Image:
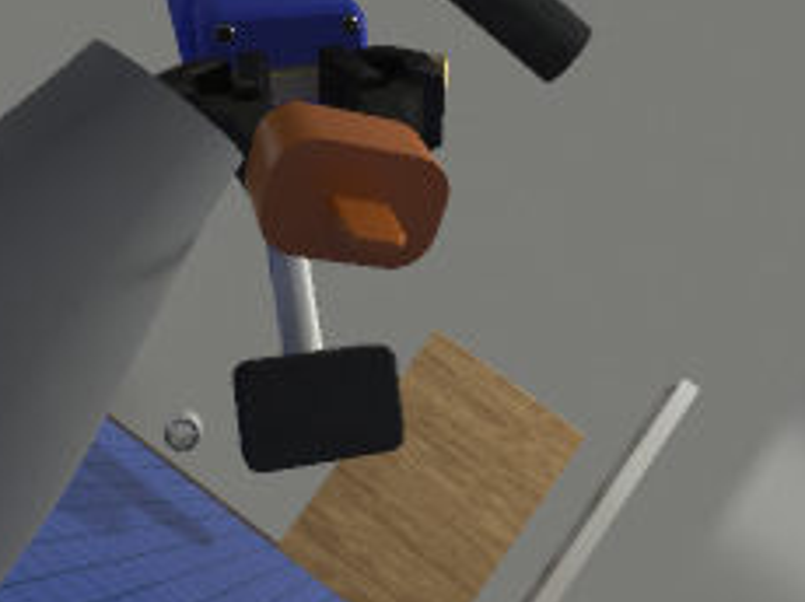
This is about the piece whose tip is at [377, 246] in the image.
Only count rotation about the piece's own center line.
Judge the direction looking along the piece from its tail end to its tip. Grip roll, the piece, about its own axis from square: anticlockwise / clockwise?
anticlockwise
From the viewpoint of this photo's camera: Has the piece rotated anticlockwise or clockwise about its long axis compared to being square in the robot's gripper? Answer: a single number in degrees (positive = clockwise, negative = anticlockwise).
18
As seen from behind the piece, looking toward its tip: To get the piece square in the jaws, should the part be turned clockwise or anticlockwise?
clockwise
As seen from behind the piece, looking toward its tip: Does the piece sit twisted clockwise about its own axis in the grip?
no
